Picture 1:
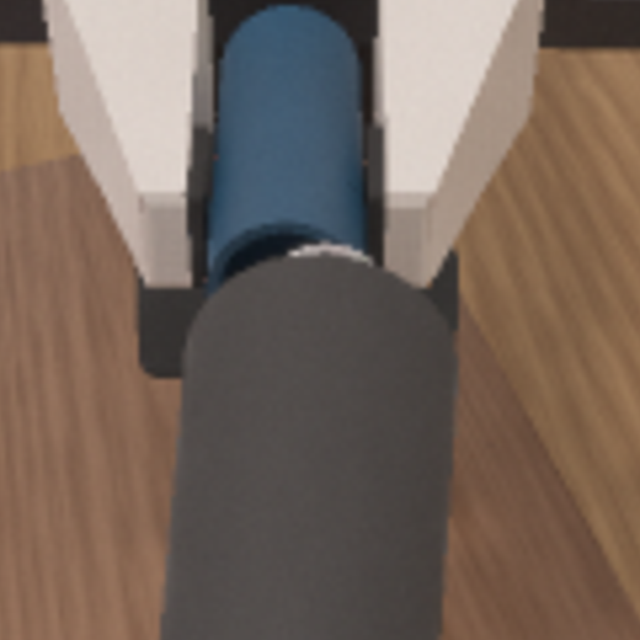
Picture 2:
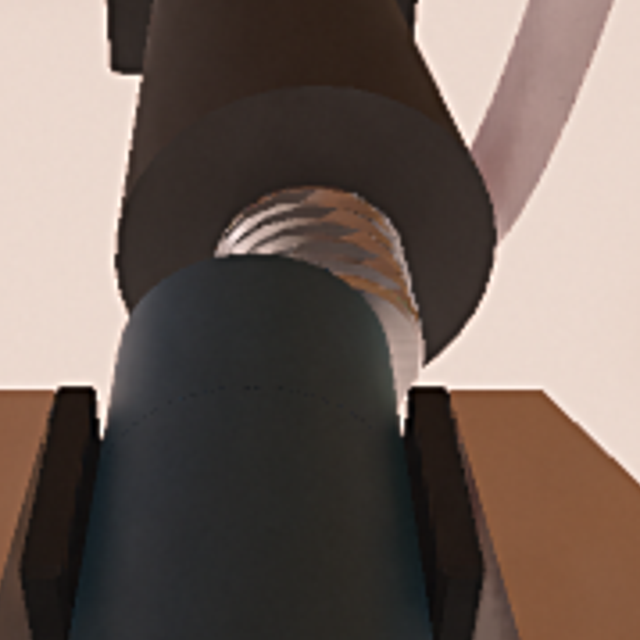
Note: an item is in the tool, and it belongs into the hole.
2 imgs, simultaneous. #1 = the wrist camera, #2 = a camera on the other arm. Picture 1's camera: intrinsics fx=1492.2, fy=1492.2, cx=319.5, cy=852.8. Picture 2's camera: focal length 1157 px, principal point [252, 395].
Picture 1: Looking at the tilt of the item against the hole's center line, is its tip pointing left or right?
Right

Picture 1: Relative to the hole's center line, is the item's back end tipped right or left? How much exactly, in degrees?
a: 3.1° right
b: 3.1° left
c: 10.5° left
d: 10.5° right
b

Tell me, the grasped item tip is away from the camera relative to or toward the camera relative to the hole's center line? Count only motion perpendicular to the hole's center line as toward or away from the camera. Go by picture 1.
Toward

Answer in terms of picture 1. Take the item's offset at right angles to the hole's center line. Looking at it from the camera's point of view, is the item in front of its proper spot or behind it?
front

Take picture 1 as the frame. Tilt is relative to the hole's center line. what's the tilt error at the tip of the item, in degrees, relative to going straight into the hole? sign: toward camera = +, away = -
+1.9°

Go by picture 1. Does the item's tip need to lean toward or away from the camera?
It needs to lean away from the camera.
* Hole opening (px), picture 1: [286, 295]
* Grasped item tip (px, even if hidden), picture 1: [327, 297]
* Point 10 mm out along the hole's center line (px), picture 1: [285, 347]
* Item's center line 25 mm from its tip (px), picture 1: [316, 442]
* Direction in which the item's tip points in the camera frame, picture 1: [0.05, -0.84, 0.53]
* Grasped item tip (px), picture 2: [321, 365]
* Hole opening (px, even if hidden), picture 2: [253, 370]
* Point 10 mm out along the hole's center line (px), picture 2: [254, 293]
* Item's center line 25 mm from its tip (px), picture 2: [295, 193]
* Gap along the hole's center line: 2.4 mm
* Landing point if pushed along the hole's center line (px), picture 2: [322, 385]
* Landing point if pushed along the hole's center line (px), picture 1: [327, 285]

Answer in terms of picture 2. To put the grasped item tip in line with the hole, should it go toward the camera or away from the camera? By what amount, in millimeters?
1.6 mm toward

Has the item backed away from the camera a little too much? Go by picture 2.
Yes

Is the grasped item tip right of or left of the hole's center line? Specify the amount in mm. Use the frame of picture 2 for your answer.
4.9 mm right
